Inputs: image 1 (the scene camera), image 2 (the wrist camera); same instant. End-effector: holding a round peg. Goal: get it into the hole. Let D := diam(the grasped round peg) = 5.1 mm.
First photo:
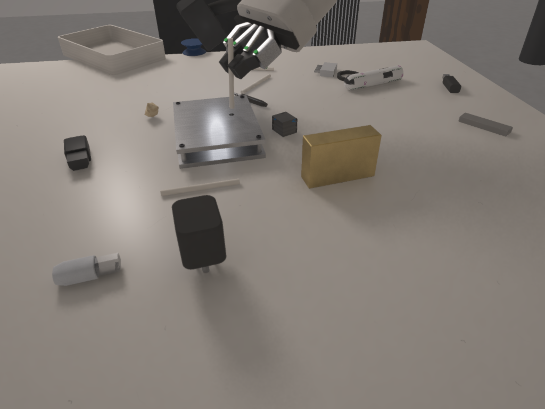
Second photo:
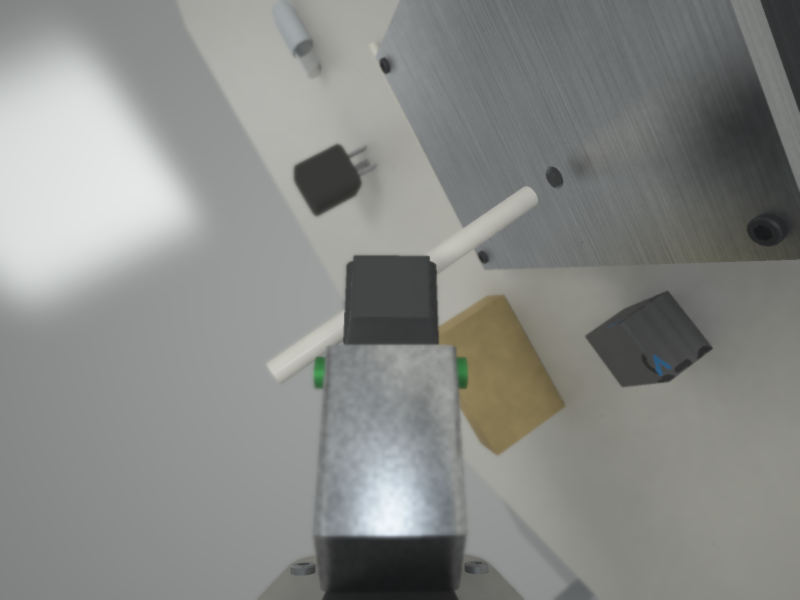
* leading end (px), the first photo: (231, 107)
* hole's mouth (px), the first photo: (231, 114)
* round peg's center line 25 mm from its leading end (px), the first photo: (231, 84)
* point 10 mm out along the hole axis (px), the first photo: (231, 105)
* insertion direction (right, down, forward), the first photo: [0.01, 0.79, 0.61]
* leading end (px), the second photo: (529, 196)
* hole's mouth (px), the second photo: (554, 177)
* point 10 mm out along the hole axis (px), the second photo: (520, 197)
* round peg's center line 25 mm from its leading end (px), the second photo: (445, 254)
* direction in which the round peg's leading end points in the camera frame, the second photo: [0.80, -0.56, 0.23]
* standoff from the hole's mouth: 7.7 mm
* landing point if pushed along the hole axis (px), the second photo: (555, 181)
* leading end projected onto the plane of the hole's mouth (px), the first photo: (232, 114)

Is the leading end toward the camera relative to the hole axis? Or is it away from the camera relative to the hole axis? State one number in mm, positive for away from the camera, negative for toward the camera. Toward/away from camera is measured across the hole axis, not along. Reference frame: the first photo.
-0.2

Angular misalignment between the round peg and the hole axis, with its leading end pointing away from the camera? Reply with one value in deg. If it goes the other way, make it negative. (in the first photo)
-3

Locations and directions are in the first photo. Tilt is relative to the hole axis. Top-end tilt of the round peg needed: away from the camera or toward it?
The top end needs tilting 3° toward the camera.

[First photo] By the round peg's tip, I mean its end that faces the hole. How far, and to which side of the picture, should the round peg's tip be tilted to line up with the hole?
3° to the right

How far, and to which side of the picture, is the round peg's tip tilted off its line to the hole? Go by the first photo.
3° to the left
